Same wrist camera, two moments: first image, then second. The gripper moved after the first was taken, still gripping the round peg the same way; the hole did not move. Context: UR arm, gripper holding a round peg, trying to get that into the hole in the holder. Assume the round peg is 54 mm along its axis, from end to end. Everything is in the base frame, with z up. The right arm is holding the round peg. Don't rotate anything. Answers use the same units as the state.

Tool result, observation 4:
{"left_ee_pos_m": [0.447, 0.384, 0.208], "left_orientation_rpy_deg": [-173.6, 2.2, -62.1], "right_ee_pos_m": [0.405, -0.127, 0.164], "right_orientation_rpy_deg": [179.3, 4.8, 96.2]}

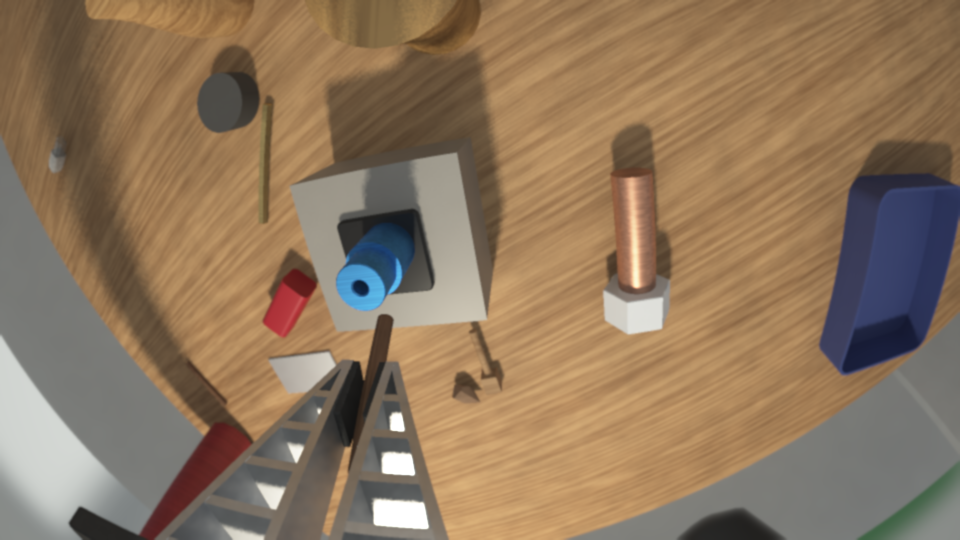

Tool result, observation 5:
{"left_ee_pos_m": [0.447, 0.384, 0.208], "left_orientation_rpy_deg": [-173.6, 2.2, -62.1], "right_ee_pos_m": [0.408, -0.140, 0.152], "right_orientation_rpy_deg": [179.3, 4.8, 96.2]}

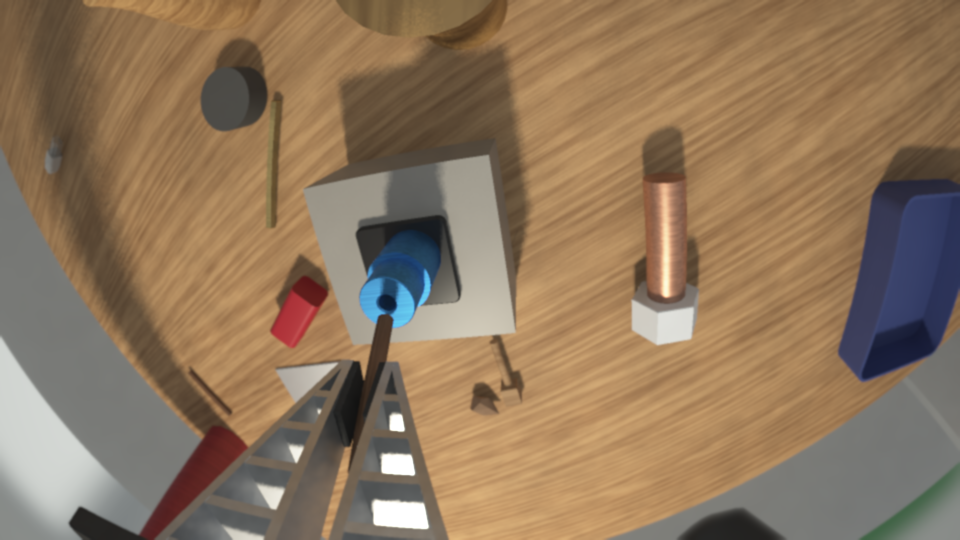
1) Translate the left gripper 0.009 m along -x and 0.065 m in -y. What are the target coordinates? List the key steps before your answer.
Now at [0.447, 0.384, 0.208]
Move by [-0.009, -0.065, 0.000]
x: 0.447 - 0.009 = 0.438
y: 0.384 - 0.065 = 0.319
z: 0.208 + 0.000 = 0.208
So: [0.438, 0.319, 0.208]

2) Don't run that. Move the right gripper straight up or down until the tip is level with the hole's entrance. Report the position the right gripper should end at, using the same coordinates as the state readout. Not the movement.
[0.408, -0.140, 0.149]
